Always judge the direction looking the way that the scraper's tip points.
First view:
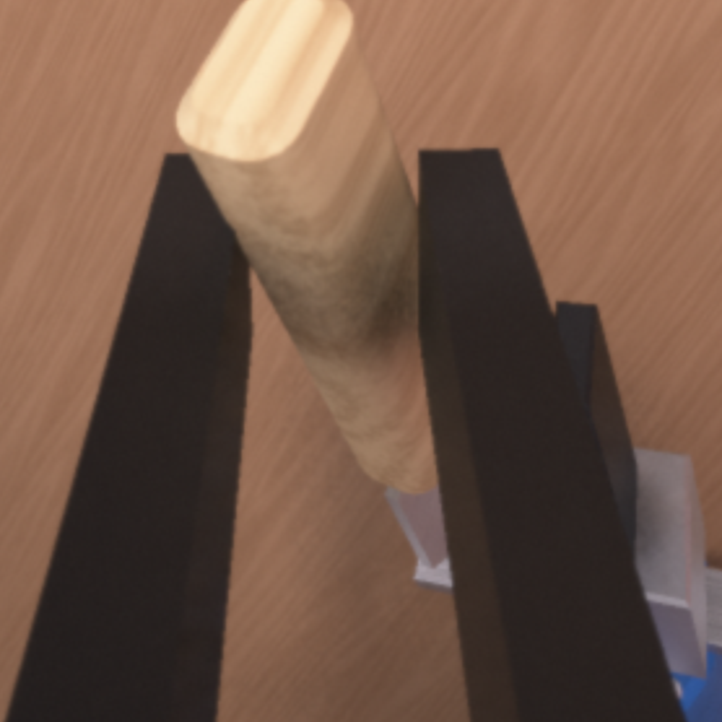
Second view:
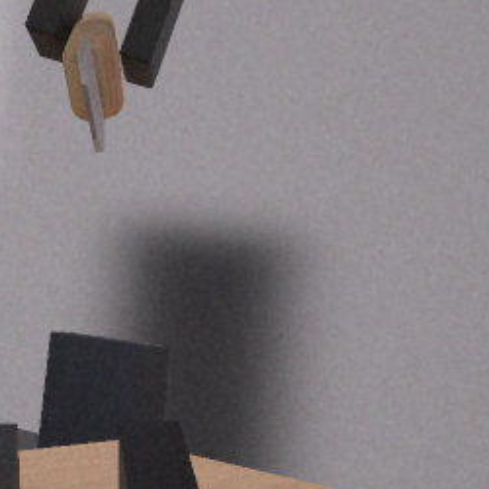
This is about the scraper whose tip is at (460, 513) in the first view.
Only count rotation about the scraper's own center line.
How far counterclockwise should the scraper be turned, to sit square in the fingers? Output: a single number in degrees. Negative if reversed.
25
